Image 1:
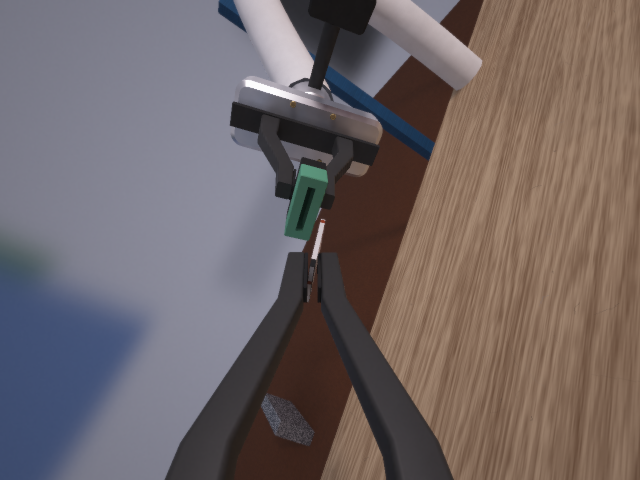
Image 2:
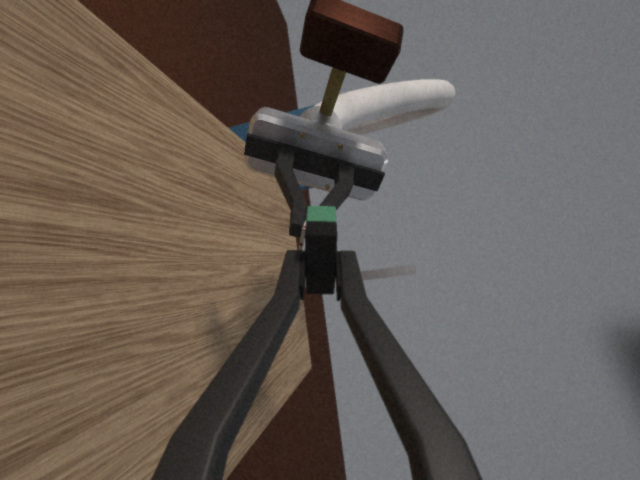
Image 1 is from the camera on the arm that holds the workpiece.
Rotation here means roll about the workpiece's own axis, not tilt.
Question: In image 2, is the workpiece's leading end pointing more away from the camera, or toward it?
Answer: Toward

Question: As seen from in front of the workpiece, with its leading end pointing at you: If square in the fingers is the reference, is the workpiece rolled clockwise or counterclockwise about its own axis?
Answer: Counterclockwise
